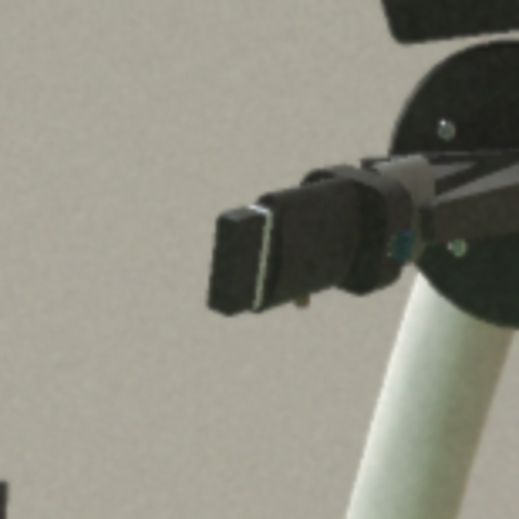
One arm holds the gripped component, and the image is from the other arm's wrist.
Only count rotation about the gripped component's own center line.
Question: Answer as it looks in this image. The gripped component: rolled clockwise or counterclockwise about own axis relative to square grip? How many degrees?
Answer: Clockwise, 18 deg
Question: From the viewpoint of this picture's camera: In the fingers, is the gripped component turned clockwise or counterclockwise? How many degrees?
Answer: Clockwise, 18 deg
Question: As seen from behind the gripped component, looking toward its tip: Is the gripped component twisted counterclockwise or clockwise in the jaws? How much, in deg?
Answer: Counterclockwise, 18 deg
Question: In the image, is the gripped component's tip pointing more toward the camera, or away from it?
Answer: Toward
